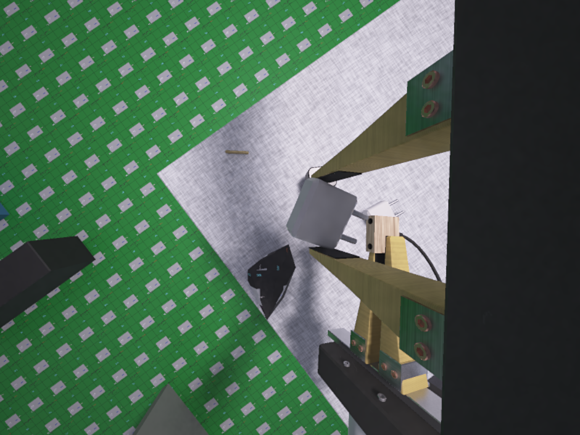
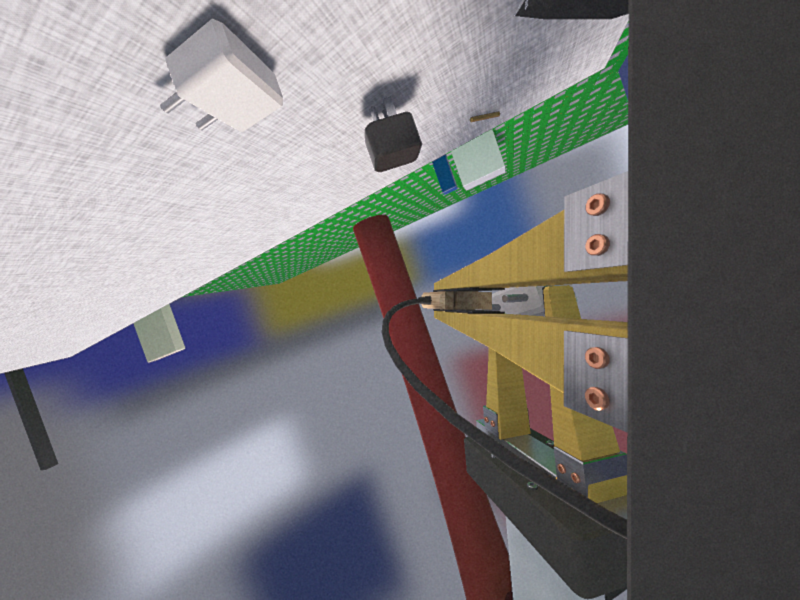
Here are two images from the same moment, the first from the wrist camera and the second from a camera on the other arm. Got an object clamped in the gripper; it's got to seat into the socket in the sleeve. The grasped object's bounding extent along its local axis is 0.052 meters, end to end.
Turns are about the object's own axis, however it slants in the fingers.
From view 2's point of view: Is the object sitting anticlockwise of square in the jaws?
yes
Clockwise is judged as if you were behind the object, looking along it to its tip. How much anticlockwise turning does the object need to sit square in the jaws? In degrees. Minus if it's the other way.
14
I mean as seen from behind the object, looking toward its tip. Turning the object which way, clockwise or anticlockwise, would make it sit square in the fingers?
anticlockwise
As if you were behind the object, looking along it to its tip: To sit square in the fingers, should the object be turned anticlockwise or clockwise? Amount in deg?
14° anticlockwise
